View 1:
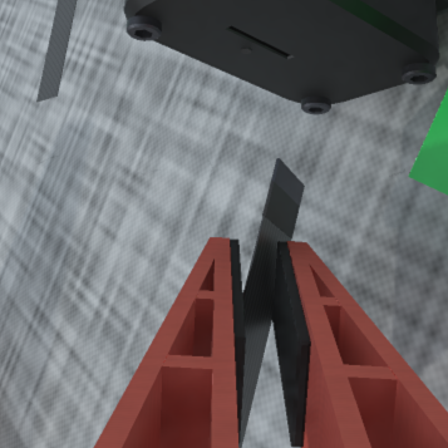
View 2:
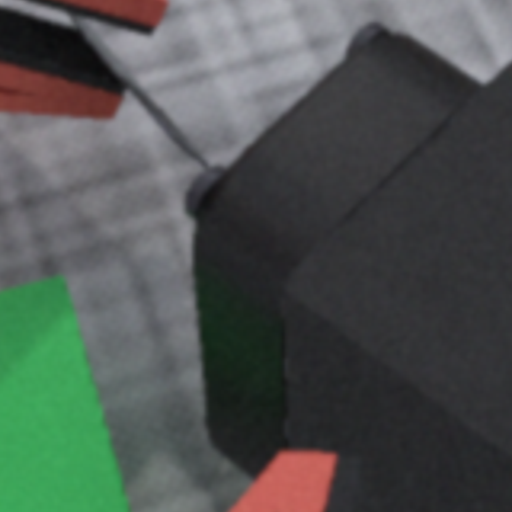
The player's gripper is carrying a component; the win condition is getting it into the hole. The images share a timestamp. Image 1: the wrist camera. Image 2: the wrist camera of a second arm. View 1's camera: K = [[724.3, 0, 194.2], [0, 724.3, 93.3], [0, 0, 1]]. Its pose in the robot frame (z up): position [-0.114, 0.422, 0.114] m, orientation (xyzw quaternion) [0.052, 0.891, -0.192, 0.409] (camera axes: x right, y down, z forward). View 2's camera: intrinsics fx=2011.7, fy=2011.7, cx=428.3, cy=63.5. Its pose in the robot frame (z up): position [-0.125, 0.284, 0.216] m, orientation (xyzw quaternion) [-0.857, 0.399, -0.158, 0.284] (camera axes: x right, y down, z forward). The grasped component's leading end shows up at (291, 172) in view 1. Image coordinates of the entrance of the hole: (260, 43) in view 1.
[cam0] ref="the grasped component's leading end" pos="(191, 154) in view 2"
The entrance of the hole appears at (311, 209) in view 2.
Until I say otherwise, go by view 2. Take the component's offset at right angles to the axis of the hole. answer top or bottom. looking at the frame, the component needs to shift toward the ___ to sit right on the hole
top
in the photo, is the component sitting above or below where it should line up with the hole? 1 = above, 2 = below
2
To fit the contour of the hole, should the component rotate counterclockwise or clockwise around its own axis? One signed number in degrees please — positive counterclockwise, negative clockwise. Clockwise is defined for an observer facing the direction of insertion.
24
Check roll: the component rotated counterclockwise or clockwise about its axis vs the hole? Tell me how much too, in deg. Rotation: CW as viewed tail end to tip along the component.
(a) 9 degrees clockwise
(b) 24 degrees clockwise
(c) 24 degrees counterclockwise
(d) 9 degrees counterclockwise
b
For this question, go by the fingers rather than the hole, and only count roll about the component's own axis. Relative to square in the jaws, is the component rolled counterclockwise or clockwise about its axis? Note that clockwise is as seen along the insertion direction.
counterclockwise
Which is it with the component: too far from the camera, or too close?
Too far from the camera, 10.4 mm.
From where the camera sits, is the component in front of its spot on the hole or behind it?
behind
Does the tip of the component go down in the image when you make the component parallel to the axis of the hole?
no
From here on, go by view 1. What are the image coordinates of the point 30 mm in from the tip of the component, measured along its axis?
(248, 348)
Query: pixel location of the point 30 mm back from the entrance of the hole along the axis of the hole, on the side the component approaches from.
(255, 213)
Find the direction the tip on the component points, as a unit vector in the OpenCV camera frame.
[0.27, -0.91, 0.32]
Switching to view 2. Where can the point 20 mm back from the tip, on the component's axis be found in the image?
(92, 36)
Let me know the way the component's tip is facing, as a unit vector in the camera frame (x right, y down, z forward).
[0.64, 0.69, -0.34]
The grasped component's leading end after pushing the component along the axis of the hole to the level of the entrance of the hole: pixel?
(323, 250)
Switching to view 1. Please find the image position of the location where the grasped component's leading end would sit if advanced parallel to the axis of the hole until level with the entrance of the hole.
(292, 66)
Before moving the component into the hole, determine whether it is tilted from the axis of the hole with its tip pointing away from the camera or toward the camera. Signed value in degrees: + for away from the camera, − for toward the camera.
-2
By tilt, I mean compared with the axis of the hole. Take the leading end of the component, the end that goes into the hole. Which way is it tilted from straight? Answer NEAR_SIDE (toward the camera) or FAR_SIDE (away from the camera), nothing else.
NEAR_SIDE
